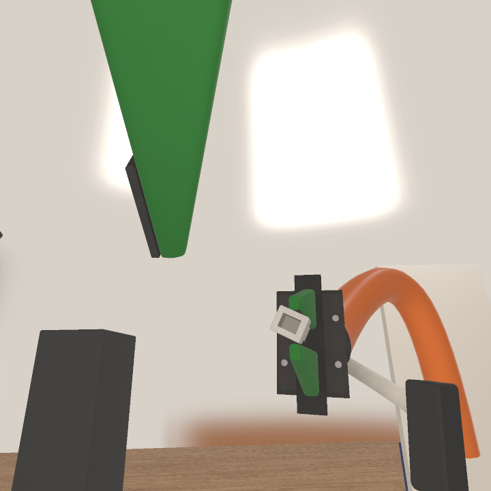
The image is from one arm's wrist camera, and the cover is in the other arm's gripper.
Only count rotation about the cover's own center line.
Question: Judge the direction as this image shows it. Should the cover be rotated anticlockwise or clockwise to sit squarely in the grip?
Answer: Anticlockwise

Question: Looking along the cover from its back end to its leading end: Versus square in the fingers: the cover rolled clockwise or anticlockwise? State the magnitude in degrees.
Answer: 25 deg anticlockwise

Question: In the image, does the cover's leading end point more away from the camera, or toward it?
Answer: Toward
